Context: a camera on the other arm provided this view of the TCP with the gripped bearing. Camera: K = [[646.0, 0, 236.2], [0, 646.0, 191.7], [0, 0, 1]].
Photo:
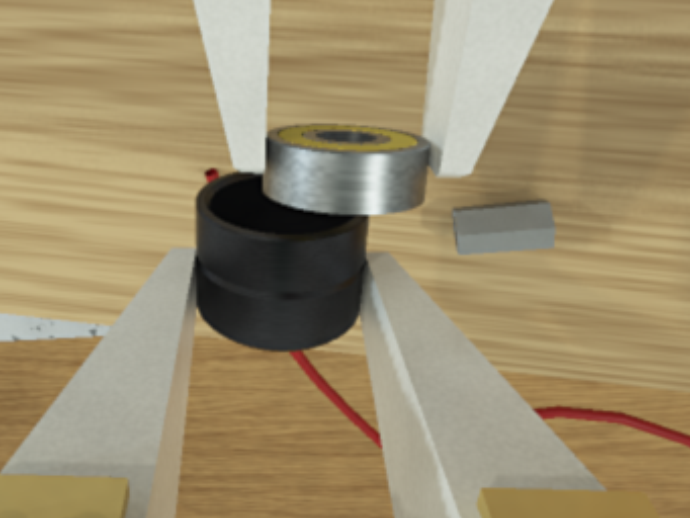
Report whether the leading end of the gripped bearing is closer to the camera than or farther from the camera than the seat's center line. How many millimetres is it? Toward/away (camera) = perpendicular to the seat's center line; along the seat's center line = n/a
10.7 mm closer
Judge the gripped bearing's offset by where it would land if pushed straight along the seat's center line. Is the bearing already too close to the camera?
Yes
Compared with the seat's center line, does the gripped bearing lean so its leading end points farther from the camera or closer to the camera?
closer
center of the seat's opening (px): (282, 198)
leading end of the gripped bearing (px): (342, 191)
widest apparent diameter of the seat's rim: 146 px
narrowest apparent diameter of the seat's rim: 60 px
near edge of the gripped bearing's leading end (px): (345, 214)
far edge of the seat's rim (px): (286, 172)
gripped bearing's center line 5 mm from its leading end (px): (344, 162)
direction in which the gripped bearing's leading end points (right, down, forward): [-0.03, 0.96, 0.26]
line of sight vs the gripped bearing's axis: 75 degrees
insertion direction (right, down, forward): [-0.01, 0.92, 0.40]
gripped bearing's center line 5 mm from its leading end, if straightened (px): (344, 163)
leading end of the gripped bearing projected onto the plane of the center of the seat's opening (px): (339, 228)
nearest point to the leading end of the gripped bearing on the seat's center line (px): (283, 164)
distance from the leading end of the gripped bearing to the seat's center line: 15.0 mm
